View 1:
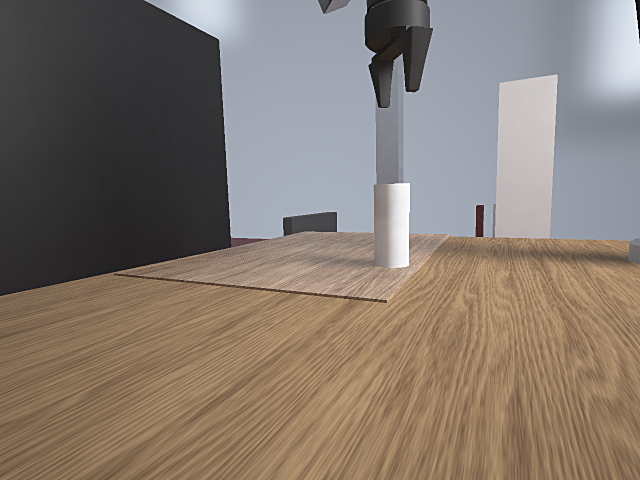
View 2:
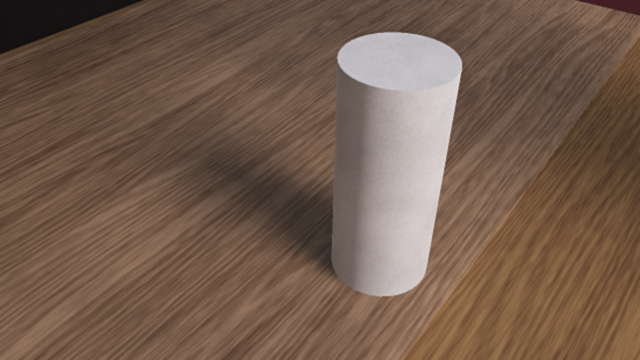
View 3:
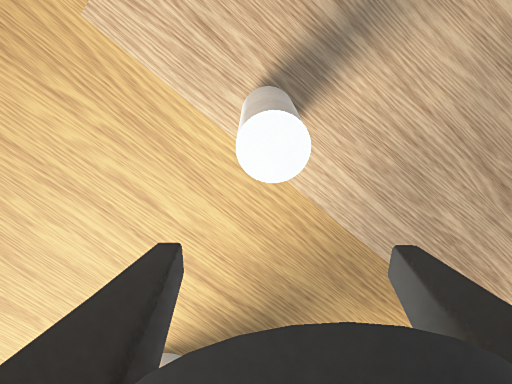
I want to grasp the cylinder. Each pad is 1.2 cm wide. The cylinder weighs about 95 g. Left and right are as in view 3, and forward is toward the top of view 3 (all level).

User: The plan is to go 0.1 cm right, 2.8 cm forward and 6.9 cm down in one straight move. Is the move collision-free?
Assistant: Yes
